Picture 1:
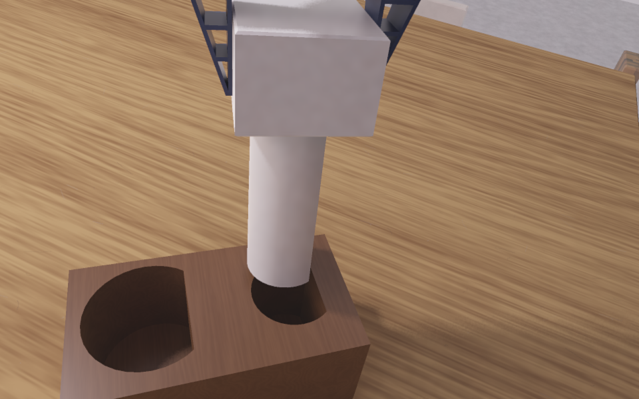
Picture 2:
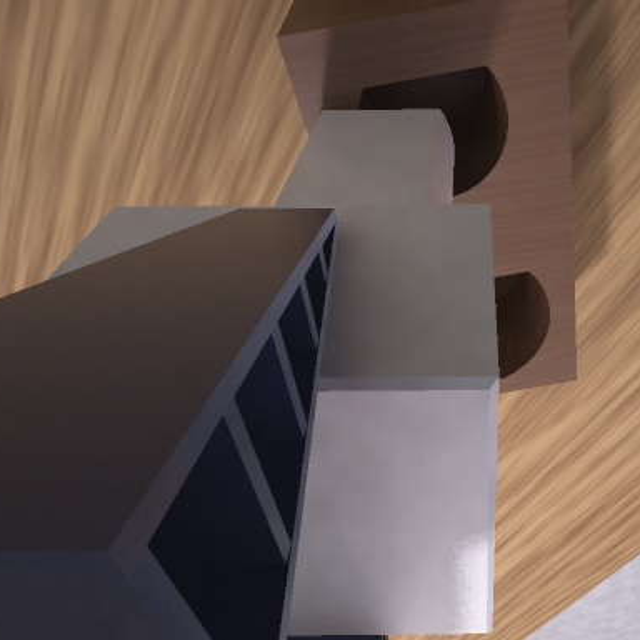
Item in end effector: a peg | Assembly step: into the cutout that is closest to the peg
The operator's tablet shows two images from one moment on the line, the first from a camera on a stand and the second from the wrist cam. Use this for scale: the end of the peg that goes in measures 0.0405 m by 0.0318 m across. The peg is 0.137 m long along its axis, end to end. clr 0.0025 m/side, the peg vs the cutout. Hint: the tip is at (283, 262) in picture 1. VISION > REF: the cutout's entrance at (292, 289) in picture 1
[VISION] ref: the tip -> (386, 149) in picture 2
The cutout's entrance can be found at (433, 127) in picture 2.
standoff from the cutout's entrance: 6 mm

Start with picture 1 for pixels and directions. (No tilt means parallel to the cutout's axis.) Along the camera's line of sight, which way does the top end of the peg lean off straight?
Away from the camera

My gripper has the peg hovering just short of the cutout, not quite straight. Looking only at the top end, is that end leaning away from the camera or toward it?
Away from the camera.
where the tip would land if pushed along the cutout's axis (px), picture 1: (282, 269)
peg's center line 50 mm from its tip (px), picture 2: (365, 230)

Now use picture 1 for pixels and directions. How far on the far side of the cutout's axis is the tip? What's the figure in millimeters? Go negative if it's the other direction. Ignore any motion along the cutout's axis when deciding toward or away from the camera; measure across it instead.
14

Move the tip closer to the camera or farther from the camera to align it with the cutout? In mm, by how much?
closer, 14 mm

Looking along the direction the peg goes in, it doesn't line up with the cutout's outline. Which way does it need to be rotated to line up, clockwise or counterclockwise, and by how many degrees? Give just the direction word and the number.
counterclockwise 8

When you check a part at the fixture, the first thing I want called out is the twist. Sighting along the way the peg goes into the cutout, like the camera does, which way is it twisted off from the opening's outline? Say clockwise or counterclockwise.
clockwise
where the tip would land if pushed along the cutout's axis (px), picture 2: (386, 142)
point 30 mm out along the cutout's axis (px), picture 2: (440, 168)
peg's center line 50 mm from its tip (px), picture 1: (289, 189)
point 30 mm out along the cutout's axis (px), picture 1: (297, 252)

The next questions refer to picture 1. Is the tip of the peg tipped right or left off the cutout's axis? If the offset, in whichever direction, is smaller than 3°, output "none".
none

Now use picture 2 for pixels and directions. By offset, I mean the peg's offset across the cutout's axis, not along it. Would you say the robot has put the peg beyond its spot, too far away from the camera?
Yes

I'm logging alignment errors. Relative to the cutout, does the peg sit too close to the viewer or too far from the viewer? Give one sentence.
It sits too far from the viewer.
